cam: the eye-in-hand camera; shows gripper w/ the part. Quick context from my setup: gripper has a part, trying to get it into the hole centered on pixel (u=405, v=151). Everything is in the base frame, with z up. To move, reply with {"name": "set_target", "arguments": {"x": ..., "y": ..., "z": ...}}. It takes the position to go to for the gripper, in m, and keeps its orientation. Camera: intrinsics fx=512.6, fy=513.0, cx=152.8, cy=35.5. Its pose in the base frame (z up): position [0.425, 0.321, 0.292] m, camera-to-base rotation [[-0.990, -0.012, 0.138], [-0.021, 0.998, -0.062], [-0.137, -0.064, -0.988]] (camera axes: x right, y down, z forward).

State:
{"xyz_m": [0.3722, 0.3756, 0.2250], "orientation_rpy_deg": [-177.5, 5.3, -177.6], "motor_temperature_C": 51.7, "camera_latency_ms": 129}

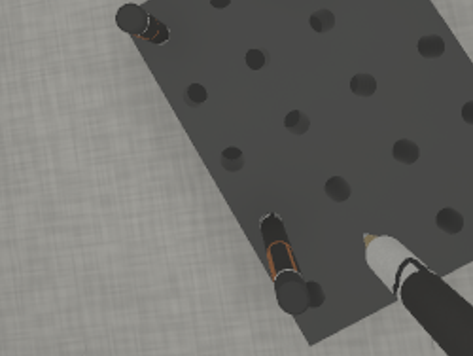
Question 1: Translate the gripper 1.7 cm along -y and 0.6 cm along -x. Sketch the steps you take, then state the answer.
Now at [0.3722, 0.3756, 0.2250]
Move by [-0.0060, -0.0170, 0.0000]
x: 0.3722 - 0.0060 = 0.3662
y: 0.3756 - 0.0170 = 0.3586
z: 0.2250 + 0.0000 = 0.2250
So: {"name": "set_target", "arguments": {"x": 0.3662, "y": 0.3586, "z": 0.2250}}
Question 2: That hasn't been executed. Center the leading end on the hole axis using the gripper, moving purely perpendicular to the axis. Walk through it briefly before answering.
Now at [0.3722, 0.3756, 0.2250]
Move by [-0.0412, -0.0130, 0.0000]
x: 0.3722 - 0.0412 = 0.3310
y: 0.3756 - 0.0130 = 0.3626
z: 0.2250 + 0.0000 = 0.2250
So: {"name": "set_target", "arguments": {"x": 0.3310, "y": 0.3626, "z": 0.2250}}
